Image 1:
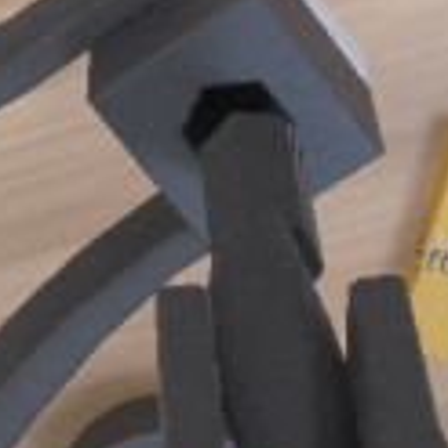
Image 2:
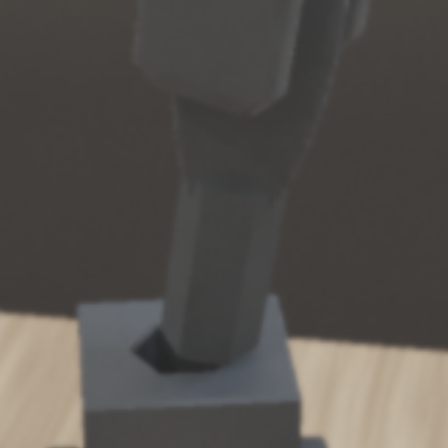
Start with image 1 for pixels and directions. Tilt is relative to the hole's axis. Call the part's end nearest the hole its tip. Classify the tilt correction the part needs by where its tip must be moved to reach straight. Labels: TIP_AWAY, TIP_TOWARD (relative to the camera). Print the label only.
TIP_AWAY
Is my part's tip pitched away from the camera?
No.
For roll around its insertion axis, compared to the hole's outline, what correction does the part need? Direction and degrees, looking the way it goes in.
Counterclockwise 13°
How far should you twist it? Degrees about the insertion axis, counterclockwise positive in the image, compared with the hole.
+13
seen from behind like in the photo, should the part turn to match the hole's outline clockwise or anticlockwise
anticlockwise
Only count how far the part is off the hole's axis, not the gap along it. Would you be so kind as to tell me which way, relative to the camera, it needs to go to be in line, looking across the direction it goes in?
Toward the camera
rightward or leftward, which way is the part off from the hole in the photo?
rightward
